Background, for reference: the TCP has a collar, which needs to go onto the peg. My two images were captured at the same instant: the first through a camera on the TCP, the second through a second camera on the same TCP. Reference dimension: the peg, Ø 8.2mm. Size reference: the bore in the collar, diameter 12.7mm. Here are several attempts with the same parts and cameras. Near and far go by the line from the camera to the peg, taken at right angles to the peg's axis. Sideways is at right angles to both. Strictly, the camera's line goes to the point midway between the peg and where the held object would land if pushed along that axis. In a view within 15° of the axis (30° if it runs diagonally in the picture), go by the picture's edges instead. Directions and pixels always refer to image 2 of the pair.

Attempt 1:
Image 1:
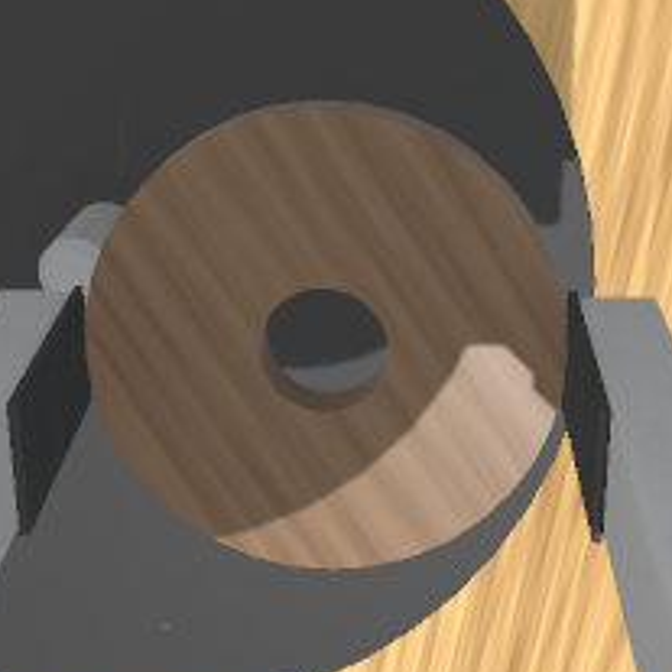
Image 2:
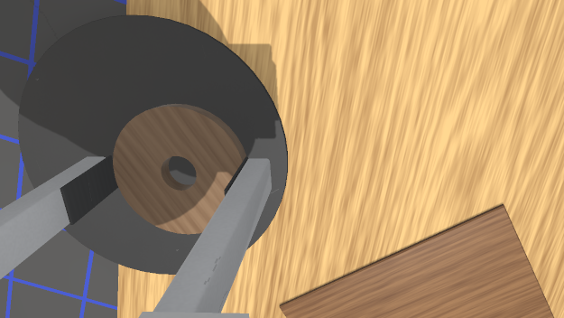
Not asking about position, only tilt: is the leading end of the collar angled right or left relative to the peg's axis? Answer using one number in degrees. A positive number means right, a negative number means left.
3
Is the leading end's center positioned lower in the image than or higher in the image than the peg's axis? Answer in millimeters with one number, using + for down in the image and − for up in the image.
1.3
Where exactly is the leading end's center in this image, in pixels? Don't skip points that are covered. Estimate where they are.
[185, 168]
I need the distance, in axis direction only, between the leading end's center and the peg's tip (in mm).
16.2

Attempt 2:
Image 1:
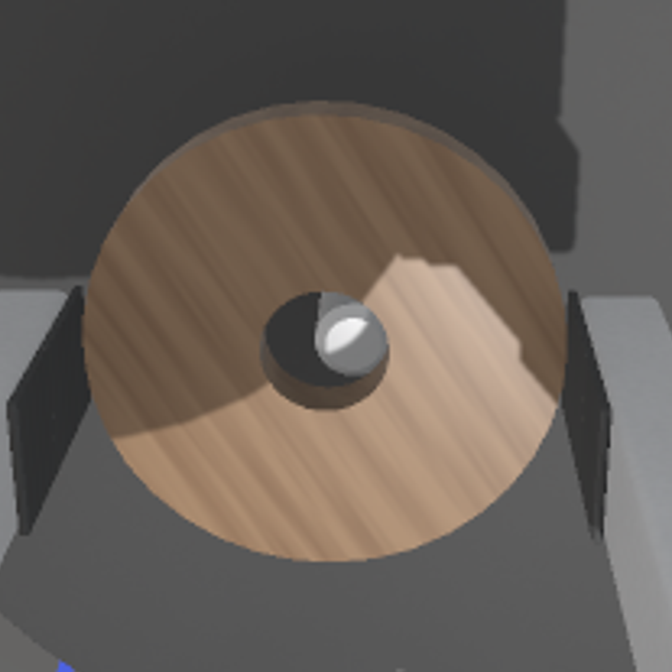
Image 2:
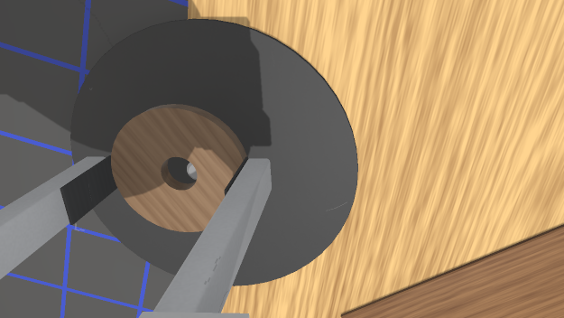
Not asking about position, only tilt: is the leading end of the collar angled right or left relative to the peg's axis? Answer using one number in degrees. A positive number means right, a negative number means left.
0
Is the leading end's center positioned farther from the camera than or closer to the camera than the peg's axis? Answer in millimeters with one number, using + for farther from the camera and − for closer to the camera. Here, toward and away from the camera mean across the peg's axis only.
-0.4
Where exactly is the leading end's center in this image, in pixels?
[185, 167]
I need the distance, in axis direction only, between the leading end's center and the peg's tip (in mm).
3.6

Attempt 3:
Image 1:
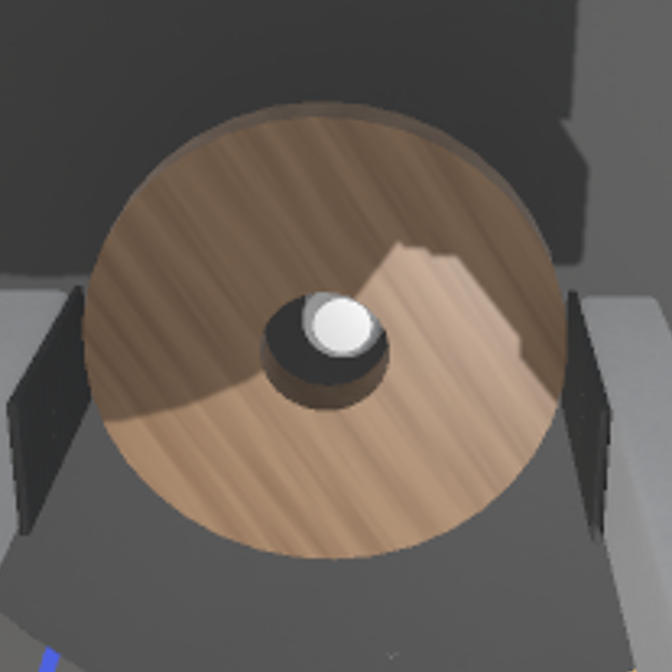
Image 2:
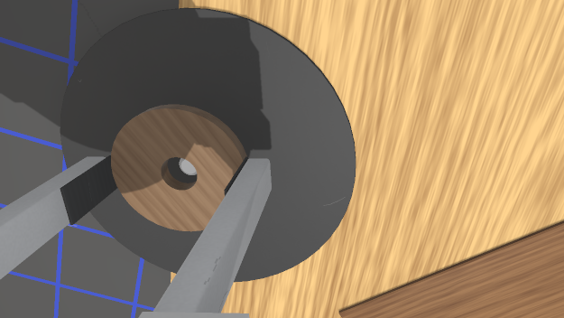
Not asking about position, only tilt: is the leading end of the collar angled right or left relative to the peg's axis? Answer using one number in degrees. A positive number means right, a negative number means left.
0
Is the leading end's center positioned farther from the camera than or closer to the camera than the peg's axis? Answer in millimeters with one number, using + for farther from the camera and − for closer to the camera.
1.3
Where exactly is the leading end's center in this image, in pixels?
[185, 167]
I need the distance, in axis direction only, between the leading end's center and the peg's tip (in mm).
0.2

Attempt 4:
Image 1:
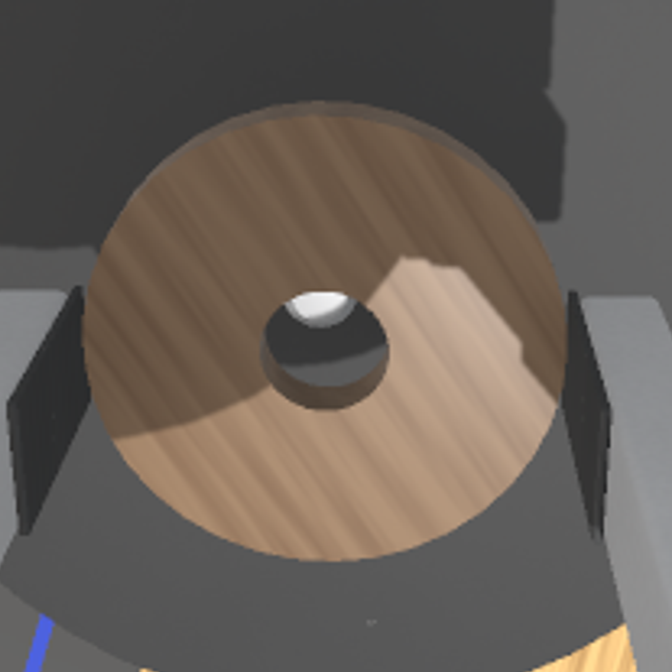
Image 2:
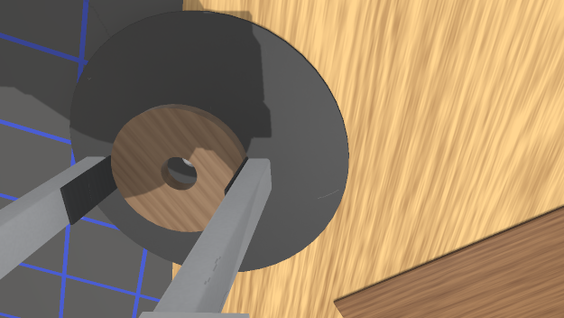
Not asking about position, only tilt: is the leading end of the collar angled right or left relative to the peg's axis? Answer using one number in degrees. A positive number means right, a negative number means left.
0
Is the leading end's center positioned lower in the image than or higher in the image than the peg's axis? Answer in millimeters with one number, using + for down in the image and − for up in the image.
-0.4
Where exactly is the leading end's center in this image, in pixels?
[185, 167]
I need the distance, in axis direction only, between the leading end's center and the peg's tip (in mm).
10.3
